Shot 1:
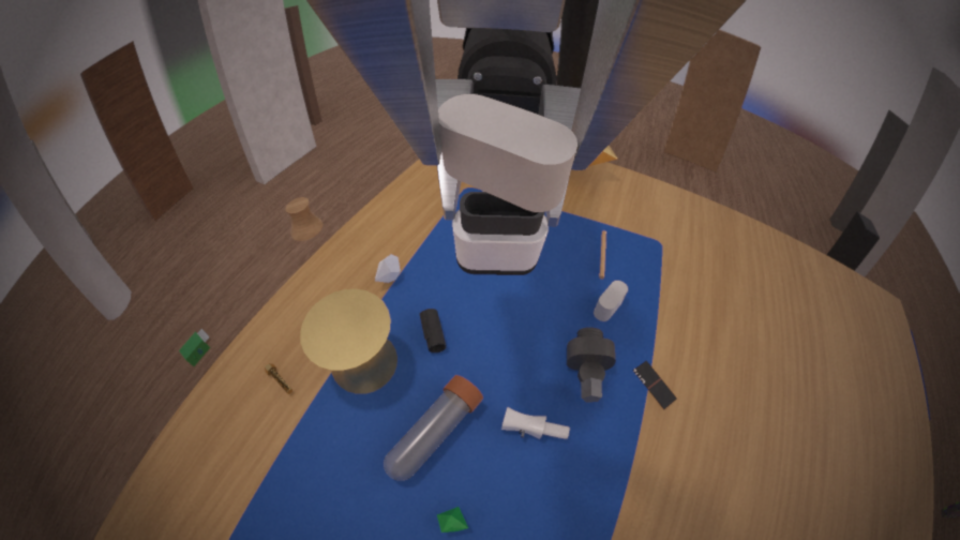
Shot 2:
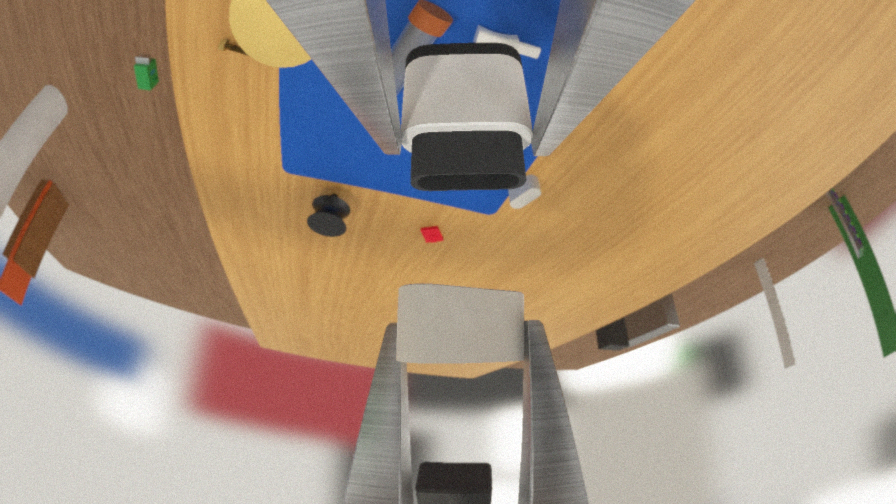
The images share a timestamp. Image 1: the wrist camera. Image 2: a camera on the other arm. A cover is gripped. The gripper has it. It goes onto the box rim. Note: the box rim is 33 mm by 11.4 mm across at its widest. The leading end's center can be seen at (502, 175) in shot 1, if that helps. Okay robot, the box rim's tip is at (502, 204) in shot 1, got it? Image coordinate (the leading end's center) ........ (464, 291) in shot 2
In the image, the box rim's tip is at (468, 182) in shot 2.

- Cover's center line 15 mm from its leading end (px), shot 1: (504, 138)
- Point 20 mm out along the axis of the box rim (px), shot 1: (506, 171)
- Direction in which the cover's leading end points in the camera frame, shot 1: [0.02, 0.43, 0.90]
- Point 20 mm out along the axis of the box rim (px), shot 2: (470, 250)
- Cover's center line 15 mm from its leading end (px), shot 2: (463, 344)
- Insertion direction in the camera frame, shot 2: [-0.01, -0.97, 0.23]
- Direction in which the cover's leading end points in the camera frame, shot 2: [0.02, -0.96, 0.27]
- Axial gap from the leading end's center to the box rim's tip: 29.9 mm
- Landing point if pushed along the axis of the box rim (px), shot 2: (462, 194)
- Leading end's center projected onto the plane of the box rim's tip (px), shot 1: (497, 225)
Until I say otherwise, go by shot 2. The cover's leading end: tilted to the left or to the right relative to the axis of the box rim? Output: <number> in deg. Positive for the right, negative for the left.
1
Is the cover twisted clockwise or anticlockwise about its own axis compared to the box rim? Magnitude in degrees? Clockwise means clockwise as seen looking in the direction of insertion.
Clockwise, 28°
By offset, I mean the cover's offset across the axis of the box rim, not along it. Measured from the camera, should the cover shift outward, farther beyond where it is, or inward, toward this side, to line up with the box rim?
Inward
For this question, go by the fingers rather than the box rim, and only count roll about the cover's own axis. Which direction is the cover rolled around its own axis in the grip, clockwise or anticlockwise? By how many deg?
Clockwise, 28°
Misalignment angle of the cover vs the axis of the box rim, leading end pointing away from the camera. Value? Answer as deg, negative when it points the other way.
2
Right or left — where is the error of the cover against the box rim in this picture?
Left
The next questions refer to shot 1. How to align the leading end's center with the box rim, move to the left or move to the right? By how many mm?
Right, 1.0 mm
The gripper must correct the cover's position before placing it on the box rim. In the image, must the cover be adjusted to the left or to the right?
To the right
